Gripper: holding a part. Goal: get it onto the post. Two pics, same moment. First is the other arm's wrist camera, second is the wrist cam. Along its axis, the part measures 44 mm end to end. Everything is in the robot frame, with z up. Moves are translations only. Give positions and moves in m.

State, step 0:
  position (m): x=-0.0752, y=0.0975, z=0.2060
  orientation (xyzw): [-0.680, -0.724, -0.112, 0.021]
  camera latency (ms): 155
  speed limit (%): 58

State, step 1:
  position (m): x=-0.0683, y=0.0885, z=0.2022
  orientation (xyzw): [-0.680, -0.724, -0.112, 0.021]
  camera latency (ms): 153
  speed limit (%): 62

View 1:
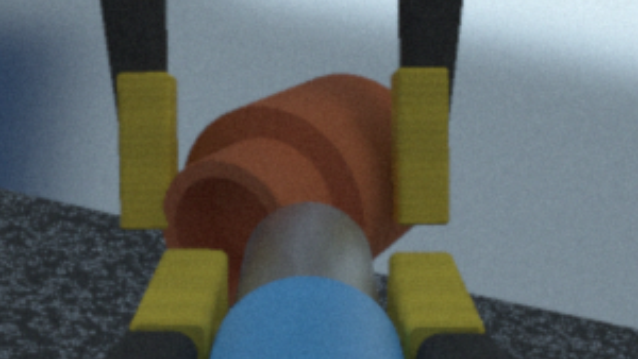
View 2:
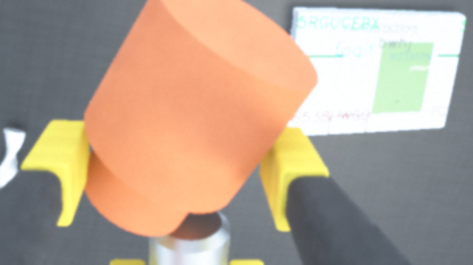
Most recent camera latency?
153 ms
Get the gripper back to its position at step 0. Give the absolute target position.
x=-0.0752, y=0.0975, z=0.2060
